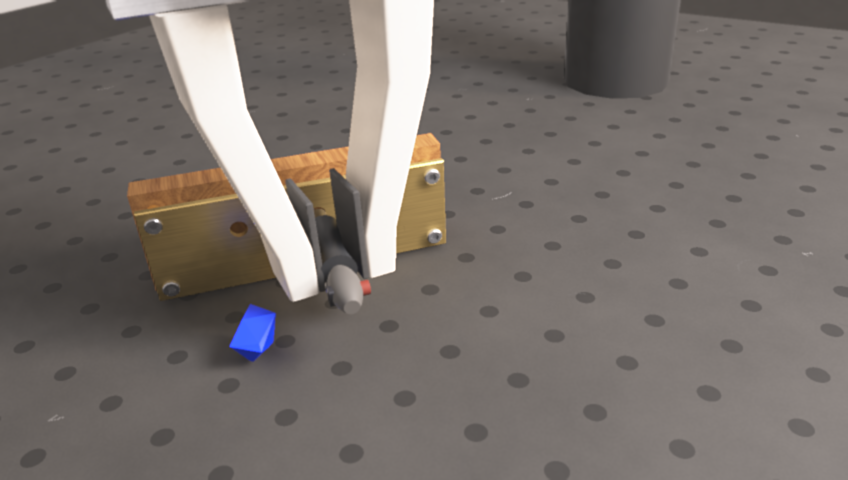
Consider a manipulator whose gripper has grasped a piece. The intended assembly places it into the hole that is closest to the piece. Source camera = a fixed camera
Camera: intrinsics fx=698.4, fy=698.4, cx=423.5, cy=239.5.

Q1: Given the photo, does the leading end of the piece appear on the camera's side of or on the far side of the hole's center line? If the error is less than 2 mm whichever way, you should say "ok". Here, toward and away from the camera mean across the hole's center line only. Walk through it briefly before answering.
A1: Tip at (318,216), hole at (317,214)
Gap along the axis ≈ 6.7 mm
Pushed straight in, it lands at (315,208)
Its miss has a component of 7.1 px towards the camera
Scale that way ≈ 2.26 px/mm
Offset = 7.1 / 2.26 = 3.1 mm
Answer: Camera's side
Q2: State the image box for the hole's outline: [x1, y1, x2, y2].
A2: [309, 206, 326, 222]
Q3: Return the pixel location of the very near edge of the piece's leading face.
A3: (315,208)
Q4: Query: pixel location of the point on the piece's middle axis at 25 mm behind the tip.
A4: (330,249)
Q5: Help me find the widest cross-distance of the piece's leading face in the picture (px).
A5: 17
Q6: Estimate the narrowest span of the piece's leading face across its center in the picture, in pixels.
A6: 15
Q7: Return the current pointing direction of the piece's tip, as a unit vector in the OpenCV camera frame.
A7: [-0.30, -0.49, 0.82]
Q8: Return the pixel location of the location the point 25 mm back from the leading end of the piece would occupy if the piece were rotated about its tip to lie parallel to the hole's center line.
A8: (330,249)
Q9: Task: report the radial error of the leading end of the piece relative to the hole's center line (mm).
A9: 3.1
